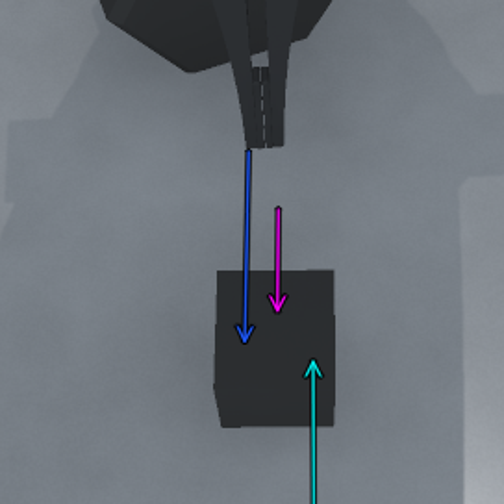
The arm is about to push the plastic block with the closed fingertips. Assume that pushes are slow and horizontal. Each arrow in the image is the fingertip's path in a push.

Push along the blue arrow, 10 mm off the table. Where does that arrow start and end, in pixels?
From (248, 150) to (244, 341)

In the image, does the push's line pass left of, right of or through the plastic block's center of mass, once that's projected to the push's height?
Left of it

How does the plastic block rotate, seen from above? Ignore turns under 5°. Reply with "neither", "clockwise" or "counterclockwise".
counterclockwise
